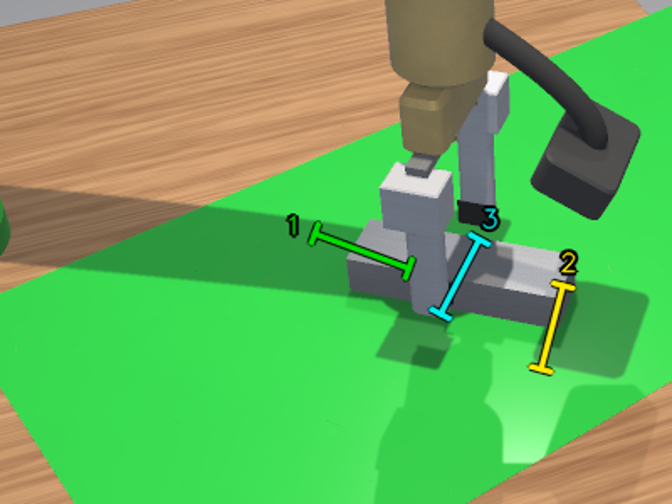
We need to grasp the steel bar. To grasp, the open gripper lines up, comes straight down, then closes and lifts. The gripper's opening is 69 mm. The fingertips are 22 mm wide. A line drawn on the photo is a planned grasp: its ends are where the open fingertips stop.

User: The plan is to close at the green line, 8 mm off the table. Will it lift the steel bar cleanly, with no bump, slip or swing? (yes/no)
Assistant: no
